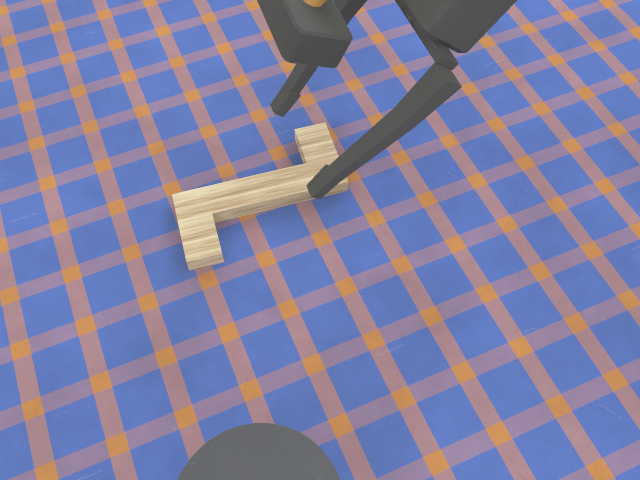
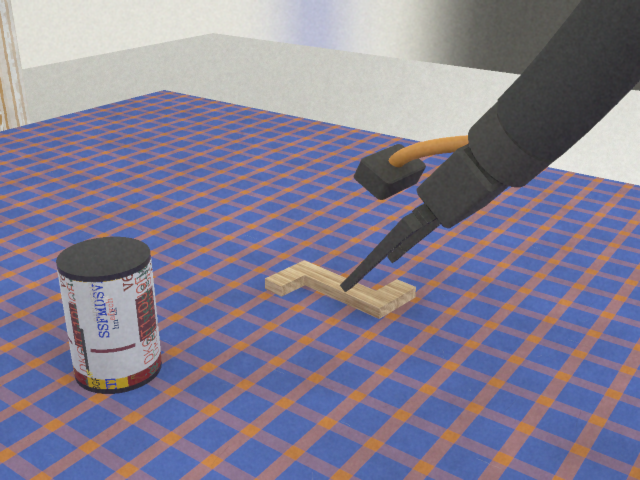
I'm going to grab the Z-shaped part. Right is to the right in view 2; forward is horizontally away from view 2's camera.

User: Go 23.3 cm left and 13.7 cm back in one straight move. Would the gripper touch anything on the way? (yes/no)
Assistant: yes
